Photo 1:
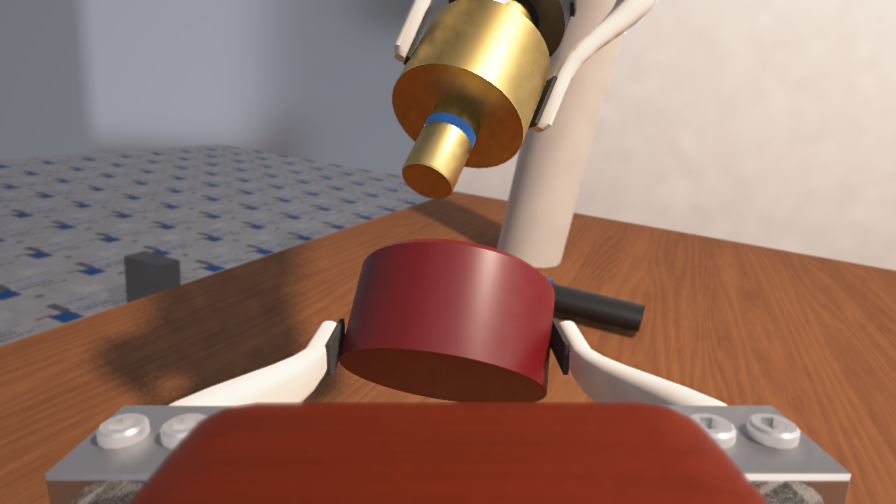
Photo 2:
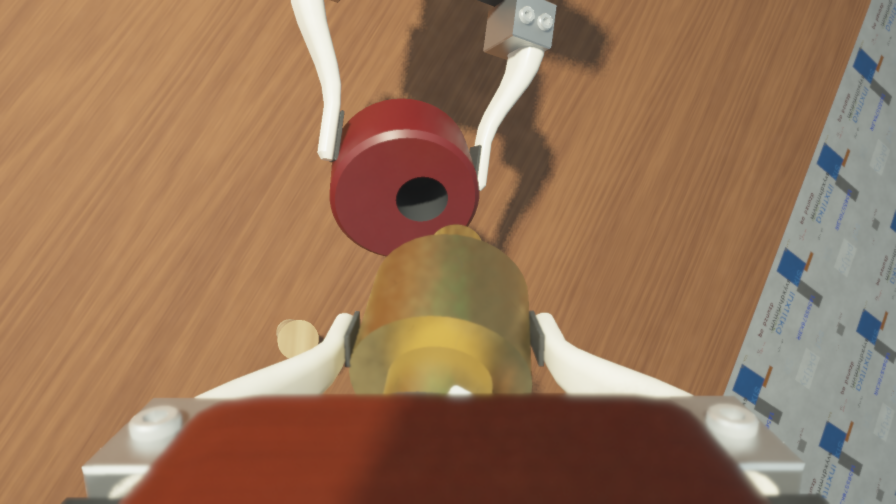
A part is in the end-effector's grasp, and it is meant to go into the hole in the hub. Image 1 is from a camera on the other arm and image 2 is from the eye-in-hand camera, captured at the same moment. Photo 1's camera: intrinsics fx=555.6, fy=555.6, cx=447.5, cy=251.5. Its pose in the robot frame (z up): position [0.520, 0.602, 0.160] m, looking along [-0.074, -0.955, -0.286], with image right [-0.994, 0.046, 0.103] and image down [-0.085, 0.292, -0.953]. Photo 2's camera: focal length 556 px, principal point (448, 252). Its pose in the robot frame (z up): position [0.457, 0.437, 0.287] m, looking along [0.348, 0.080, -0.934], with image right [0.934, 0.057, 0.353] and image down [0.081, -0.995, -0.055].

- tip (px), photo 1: (426, 181)
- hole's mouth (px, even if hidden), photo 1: (440, 274)
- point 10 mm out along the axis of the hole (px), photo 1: (446, 239)
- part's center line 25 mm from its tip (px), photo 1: (457, 117)
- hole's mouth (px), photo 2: (422, 199)
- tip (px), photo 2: (457, 244)
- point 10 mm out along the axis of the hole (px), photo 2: (424, 216)
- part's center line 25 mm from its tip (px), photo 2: (449, 301)
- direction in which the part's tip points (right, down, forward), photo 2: [0.09, -0.60, 0.80]
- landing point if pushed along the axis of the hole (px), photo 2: (446, 199)
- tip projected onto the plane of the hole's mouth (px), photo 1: (409, 265)

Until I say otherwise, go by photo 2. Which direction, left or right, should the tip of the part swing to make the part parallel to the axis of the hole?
left

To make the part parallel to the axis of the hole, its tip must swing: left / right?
left

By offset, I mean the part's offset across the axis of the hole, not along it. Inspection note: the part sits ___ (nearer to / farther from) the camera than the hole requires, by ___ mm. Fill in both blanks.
Farther from, 1.8 mm

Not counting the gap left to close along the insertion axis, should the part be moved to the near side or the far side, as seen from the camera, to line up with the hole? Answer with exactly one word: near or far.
near

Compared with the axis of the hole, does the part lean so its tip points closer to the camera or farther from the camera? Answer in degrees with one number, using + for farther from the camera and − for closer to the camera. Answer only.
3

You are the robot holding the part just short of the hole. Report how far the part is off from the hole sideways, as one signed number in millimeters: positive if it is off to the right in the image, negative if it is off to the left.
+8.0 mm

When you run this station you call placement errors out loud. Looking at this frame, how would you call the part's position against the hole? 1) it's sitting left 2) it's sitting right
2

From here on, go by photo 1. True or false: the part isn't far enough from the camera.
True

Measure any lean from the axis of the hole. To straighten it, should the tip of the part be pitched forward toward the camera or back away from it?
The tip should be pitched back away from the camera.
